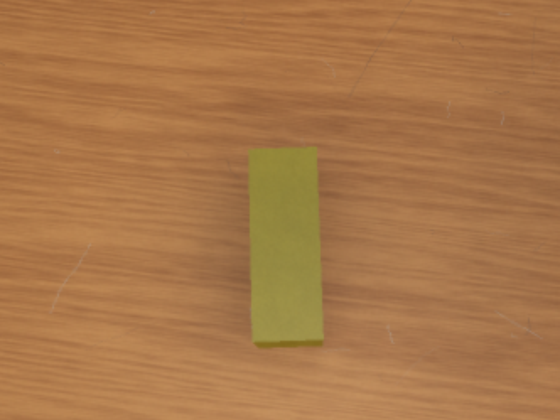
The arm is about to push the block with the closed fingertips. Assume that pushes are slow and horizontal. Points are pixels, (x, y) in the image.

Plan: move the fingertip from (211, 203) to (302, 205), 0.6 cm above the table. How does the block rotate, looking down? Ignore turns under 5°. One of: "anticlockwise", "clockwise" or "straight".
clockwise
